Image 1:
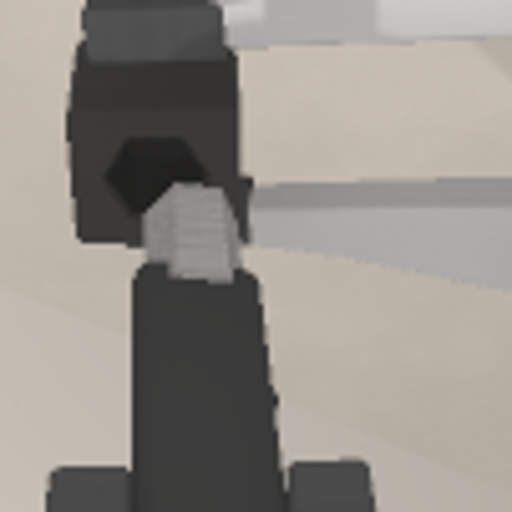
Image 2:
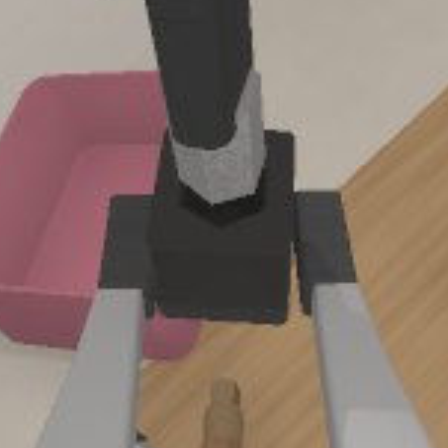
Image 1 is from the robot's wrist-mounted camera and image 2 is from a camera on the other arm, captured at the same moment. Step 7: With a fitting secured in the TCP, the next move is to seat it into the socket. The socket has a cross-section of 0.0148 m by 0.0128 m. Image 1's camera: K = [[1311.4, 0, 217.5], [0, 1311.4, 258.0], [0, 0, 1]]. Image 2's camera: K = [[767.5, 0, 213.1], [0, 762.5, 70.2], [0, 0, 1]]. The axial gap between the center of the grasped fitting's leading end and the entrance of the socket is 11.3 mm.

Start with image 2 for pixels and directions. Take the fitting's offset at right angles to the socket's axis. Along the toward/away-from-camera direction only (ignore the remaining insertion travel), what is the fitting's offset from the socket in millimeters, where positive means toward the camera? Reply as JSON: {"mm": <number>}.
{"mm": 5.1}
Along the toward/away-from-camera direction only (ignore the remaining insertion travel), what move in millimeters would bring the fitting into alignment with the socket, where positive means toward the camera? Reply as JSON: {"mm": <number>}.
{"mm": -5.1}
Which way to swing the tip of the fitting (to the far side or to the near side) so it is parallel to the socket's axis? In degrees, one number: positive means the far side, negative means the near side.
-1.2
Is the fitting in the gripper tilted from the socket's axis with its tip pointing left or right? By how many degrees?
right, 2.5 degrees
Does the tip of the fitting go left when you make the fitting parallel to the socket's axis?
yes
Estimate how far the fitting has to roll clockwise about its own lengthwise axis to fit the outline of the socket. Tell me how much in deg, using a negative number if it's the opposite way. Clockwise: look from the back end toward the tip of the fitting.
-10.3
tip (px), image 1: x=191, y=217
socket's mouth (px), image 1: x=156, y=178
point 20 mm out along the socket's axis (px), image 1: x=154, y=258
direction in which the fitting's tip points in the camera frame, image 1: [-0.05, -0.62, 0.78]
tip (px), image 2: x=222, y=169
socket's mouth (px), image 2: x=224, y=186
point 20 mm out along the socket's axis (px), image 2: x=219, y=106
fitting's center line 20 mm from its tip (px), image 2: x=211, y=80
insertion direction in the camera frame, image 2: [0.04, 0.70, 0.71]
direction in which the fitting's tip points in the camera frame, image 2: [0.08, 0.68, 0.73]
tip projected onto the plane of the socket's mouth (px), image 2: x=225, y=212
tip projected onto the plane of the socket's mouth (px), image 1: x=190, y=174
